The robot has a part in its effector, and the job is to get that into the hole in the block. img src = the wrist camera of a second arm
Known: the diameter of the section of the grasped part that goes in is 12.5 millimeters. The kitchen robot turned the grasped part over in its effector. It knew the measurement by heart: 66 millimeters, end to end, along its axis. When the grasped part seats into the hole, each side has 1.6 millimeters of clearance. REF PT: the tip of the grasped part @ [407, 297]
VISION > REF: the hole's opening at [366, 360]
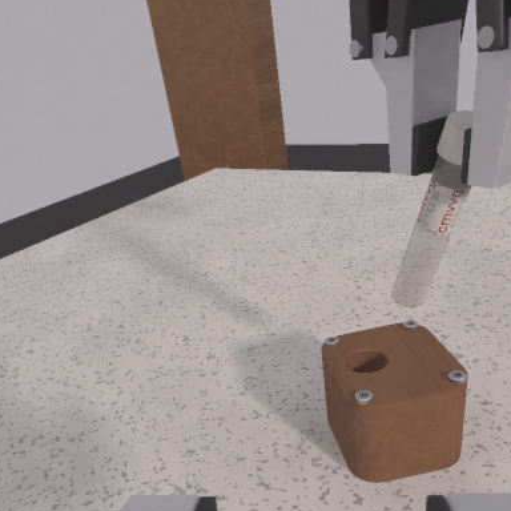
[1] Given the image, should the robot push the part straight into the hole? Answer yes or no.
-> No. Swing the part's top 15° left and 14° away from the camera, pivoting on its leading end. Move the part 15.3 mm left and 15.2 mm toward the camera. Then guide it straight in.
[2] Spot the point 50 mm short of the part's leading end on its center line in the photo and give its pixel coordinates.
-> [454, 174]
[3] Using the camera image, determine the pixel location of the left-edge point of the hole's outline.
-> [345, 360]
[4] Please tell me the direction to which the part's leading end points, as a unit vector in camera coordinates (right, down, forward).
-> [-0.06, 0.63, 0.77]
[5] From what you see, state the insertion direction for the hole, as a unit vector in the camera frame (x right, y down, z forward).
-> [0.15, 0.82, 0.55]
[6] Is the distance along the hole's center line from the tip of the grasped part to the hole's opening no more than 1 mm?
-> No
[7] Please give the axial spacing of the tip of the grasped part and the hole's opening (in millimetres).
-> 18.0 mm
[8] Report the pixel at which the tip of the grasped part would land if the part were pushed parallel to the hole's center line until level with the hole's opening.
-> [406, 338]
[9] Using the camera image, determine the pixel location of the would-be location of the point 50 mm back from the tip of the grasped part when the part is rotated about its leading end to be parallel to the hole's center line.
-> [409, 158]
